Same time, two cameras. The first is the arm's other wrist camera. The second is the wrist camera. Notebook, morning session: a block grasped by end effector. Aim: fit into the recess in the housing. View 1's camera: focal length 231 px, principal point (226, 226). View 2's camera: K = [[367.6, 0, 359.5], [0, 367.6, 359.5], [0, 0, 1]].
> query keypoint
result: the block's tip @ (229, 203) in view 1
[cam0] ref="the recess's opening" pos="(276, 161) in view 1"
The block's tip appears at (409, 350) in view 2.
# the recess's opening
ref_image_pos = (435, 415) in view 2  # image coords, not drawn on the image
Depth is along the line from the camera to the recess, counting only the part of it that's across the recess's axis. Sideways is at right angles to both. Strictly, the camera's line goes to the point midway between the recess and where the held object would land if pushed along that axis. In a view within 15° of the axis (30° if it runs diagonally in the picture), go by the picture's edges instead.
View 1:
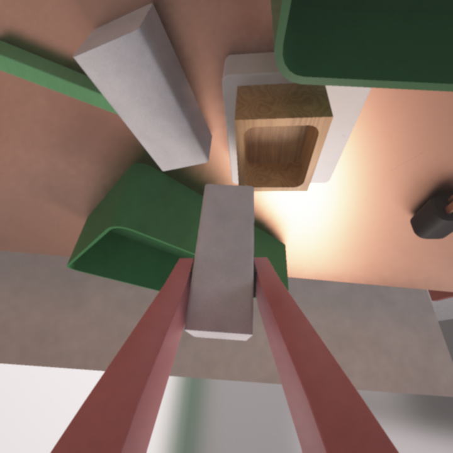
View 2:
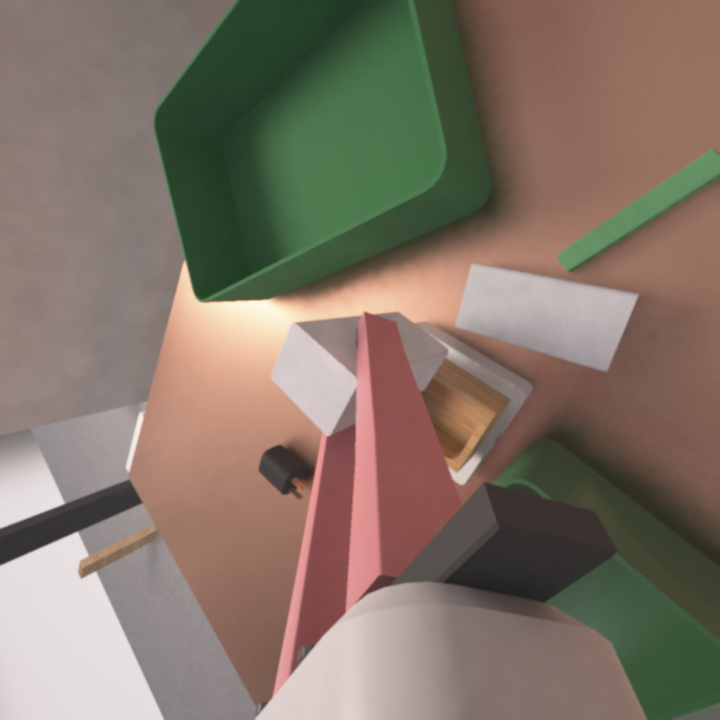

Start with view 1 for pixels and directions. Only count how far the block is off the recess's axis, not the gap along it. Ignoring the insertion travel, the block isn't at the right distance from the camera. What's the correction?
Bring it closer to the camera.

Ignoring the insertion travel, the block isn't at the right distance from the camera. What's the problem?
It's too far from the camera.

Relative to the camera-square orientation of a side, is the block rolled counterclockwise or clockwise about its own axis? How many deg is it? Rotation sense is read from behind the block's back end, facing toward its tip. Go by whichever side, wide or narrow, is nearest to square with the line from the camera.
counterclockwise, 2°

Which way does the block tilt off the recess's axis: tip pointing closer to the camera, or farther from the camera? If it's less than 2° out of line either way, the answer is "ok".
ok

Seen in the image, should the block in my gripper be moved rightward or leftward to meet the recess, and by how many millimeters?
Rightward, 28.3 mm

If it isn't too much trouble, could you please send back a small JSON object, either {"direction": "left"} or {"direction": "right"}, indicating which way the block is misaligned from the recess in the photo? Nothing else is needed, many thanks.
{"direction": "left"}

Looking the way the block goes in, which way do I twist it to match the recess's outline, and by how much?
Counterclockwise, 5°

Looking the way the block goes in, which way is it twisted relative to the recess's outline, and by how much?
Clockwise, 5°

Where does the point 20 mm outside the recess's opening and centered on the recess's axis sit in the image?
(278, 189)

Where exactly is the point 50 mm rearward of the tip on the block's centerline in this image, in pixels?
(223, 277)

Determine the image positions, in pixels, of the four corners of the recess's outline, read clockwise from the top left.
(243, 127), (321, 124), (302, 187), (244, 187)

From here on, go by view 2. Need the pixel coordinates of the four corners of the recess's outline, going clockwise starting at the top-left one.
(417, 368), (485, 414), (454, 463), (393, 416)

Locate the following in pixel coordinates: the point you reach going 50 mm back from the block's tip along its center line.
(355, 366)

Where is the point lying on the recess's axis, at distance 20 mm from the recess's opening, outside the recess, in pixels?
(419, 425)

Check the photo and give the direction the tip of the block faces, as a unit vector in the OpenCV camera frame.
[0.59, -0.16, 0.79]

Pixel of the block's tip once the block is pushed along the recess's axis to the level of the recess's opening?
(417, 348)

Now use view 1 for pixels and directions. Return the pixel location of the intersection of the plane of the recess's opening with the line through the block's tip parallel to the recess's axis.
(230, 192)
